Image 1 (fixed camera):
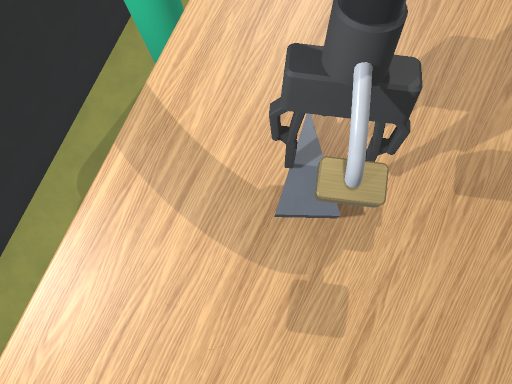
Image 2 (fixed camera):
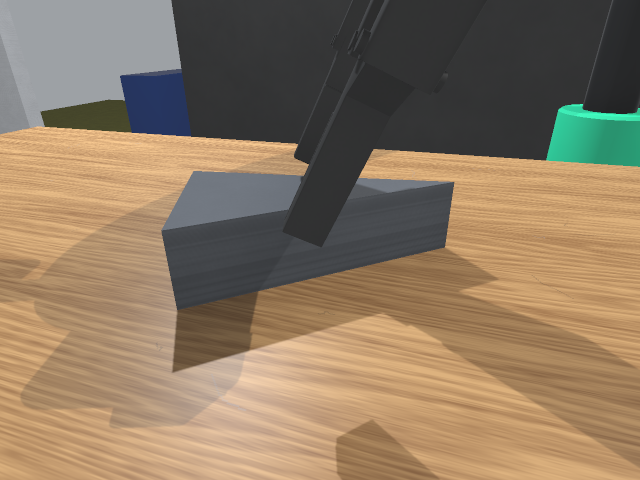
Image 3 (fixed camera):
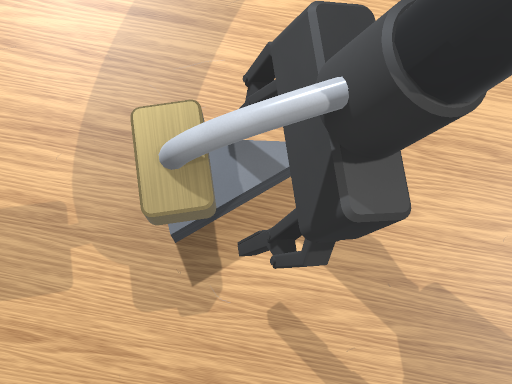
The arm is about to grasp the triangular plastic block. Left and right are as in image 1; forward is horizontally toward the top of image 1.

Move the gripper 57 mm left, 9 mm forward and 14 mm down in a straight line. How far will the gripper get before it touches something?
About 33 mm
